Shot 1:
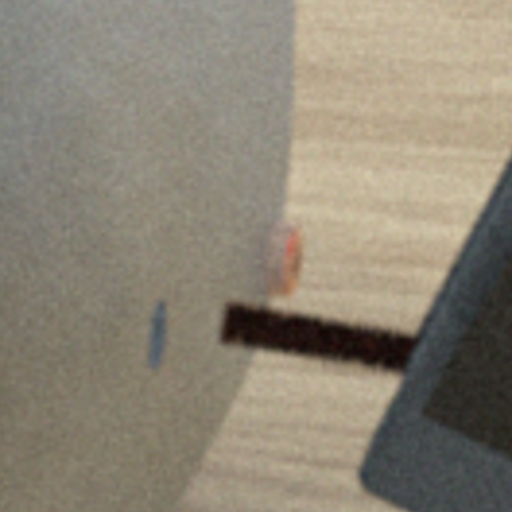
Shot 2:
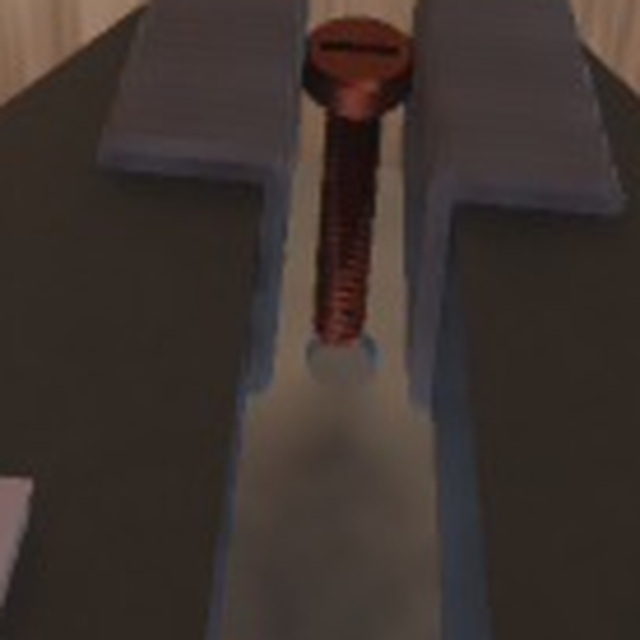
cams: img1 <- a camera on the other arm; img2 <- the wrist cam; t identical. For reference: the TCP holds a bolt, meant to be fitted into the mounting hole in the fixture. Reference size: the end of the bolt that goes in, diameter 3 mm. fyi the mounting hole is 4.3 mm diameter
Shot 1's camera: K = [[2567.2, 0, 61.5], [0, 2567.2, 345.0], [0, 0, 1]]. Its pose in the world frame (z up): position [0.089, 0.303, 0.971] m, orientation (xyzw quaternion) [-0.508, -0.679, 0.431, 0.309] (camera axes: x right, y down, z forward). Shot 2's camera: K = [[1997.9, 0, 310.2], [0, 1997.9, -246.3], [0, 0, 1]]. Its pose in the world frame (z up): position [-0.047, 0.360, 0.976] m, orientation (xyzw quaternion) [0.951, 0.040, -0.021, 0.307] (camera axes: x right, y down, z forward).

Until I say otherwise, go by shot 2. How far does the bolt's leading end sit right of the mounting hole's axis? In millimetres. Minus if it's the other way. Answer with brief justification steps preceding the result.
Tip at [338, 327], mounting hole at [342, 357]
Gap along the axis ≈ 3.9 mm
Pushed straight in, it lands at [332, 372]
Its miss has a component of 8.1 px left
Scale that way ≈ 17.81 px/mm
Offset = 8.1 / 17.81 = 0.5 mm
Answer: -0.5

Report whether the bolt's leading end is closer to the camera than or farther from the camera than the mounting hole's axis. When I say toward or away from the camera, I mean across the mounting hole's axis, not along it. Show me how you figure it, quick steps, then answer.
Shot 2: tip at [338, 327], mounting hole at [342, 357]
Shot 1: tip at [224, 321], mounting hole at [157, 334]
Let g be the gap along the axis, d the offset away from shot 2's camera, and s the offset to the right in shot 2
s ≈ -0.5 mm
In shot 2 it looks 1.5 mm out along the axis: 0.61 g + 0.79 d = 1.5
In shot 1 it looks 3.8 mm out along the axis: 0.97 g + 0.1 d - 0.21 s = 3.8
Solving: g = 3.9 mm, d = -1.1 mm
Answer: Closer

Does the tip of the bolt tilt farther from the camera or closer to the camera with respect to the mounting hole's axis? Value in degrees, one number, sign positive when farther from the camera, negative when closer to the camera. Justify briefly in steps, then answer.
If it were straight, the bolt would be seen about 38° from end-on
It's seen about 43° from end-on
Its rear end leans 43 - 38 = 5° farther from the camera, so its tip points closer to the camera
Answer: -5

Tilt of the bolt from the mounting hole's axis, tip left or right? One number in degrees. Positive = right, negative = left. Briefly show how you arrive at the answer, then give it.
Tip at [338, 327]
10 mm back along its center line: [348, 193]
If it were straight, that would be at [351, 204]
The difference has a component of 4.7 px left
At about 19.22 px/mm, that's 4.7 / 19.22 = 0.2 mm
Its rear end leans asin(0.2 / 10) = 1° that way, so its tip points right
Answer: 1
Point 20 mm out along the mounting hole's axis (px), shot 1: [493, 373]
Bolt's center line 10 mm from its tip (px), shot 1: [391, 351]
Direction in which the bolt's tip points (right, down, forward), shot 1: [-0.96, -0.17, 0.22]
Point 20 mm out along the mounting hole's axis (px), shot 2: [371, 107]
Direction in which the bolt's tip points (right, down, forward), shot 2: [-0.05, 0.85, 0.52]
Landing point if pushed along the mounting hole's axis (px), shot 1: [160, 314]
